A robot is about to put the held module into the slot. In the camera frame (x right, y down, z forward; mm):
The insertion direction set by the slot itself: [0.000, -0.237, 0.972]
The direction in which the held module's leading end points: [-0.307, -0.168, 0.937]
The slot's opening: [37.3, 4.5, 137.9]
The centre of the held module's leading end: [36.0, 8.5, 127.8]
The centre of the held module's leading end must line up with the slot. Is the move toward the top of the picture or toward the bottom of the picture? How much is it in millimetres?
1.5 mm up

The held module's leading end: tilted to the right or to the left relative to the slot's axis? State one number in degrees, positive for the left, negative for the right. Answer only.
18

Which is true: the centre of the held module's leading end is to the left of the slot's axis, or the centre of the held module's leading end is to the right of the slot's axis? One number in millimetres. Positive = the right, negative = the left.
-1.3

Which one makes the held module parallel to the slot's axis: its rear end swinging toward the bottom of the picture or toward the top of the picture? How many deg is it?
3° down
